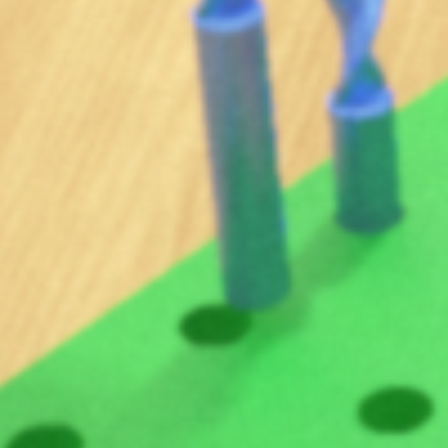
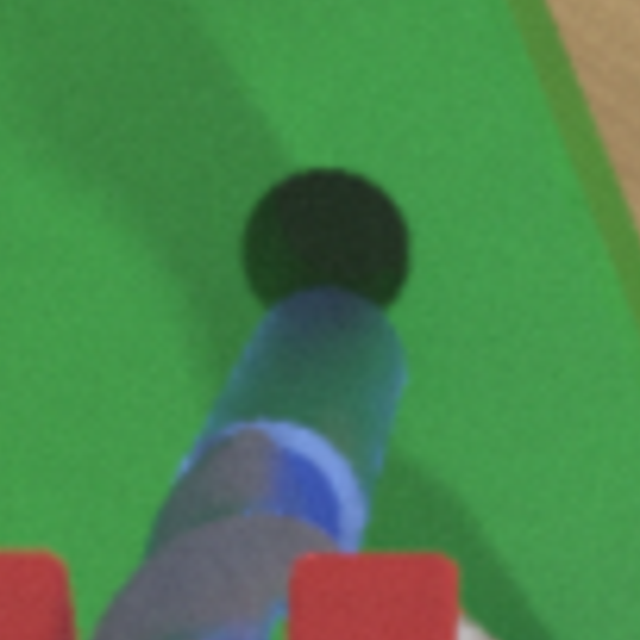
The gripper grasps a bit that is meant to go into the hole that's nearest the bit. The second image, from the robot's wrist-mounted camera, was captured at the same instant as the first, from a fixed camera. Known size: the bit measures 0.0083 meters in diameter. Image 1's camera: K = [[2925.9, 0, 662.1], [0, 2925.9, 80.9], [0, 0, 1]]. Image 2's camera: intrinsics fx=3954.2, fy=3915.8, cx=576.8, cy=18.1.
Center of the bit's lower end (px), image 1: [257, 294]
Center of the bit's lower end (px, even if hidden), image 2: [327, 364]
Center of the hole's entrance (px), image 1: [215, 324]
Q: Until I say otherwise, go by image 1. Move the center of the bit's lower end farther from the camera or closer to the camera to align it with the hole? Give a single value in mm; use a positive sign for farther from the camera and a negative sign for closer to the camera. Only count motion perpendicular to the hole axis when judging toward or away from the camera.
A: -2.3
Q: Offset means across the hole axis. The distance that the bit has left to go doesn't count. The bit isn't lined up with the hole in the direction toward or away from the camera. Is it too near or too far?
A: Too far
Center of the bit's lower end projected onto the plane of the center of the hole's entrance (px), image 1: [258, 307]
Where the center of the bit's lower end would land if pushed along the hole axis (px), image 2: [329, 358]
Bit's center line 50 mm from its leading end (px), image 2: [243, 571]
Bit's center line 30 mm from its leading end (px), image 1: [235, 81]
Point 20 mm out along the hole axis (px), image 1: [199, 185]
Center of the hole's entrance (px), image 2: [326, 251]
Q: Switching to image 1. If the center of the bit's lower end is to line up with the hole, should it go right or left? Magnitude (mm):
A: Left, 5.3 mm
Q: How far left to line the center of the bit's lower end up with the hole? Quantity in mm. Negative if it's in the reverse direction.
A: +5.3
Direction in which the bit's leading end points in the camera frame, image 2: [0.00, -0.08, 1.00]
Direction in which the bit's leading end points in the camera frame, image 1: [0.01, 0.85, 0.53]
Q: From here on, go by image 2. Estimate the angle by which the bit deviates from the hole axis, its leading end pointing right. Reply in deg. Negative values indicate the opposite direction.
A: 0
